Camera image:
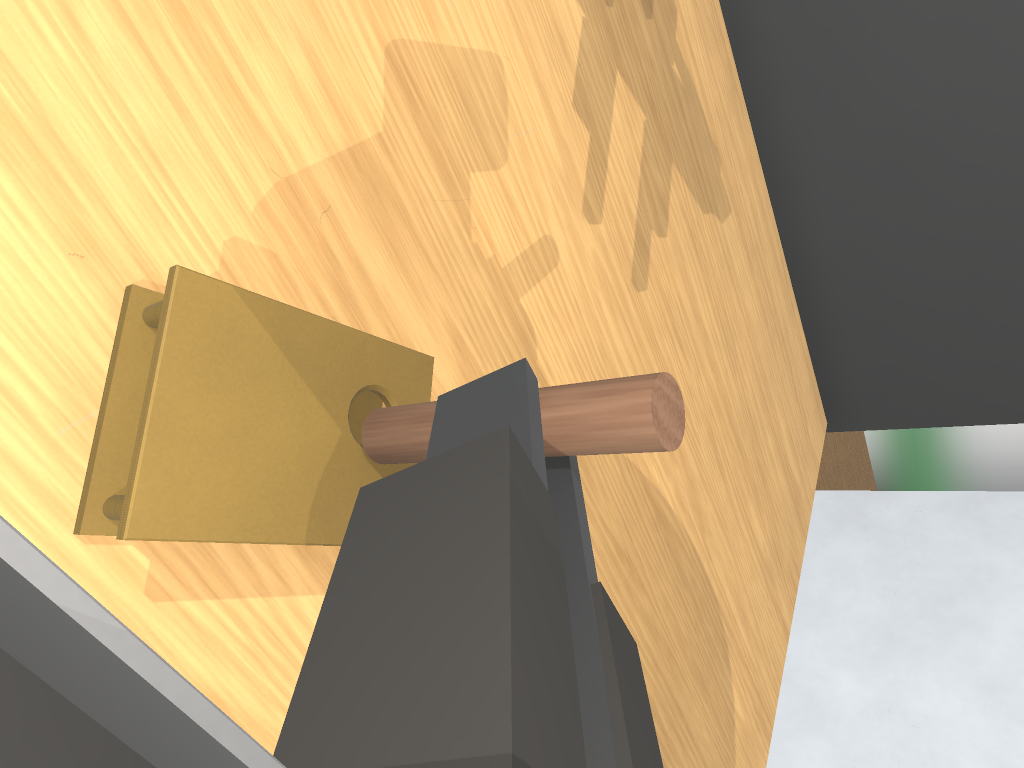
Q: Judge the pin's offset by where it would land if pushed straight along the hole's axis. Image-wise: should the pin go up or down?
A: Up
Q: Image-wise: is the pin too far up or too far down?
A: Too far down
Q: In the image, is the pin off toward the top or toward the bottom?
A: Bottom
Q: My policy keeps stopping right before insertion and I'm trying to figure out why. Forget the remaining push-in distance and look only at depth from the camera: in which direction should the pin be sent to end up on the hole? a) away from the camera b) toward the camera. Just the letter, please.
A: b
